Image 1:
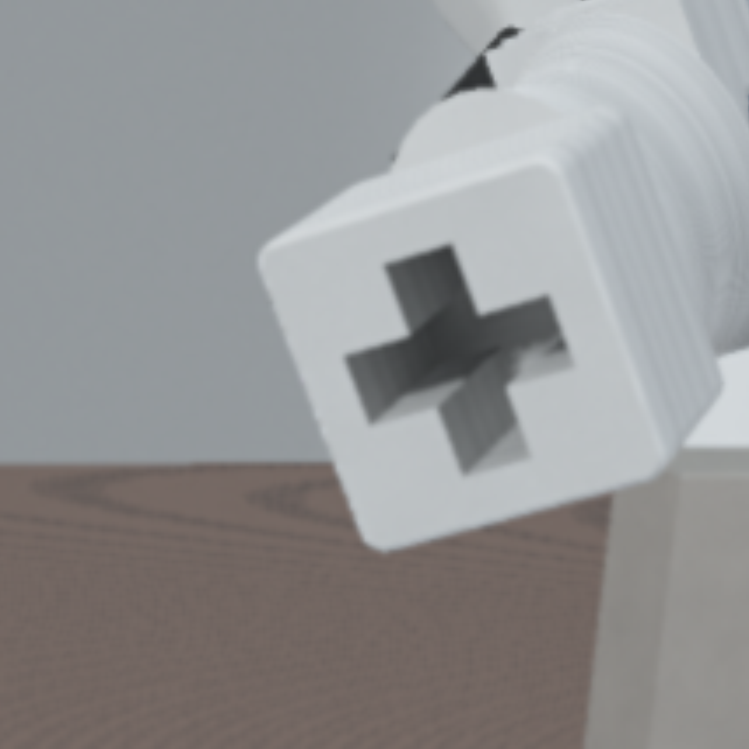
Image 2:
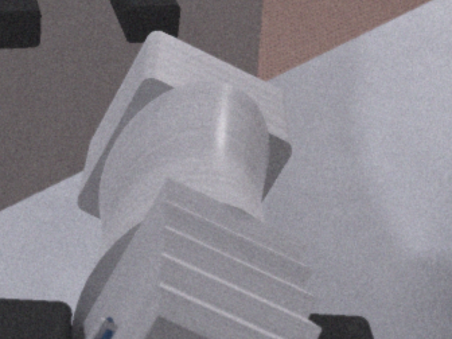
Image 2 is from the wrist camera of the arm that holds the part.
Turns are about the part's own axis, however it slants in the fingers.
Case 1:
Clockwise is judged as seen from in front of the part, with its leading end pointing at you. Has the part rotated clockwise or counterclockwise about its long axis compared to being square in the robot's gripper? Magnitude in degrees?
Counterclockwise, 25°

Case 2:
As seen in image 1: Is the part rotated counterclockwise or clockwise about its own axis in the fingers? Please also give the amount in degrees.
Counterclockwise, 25°
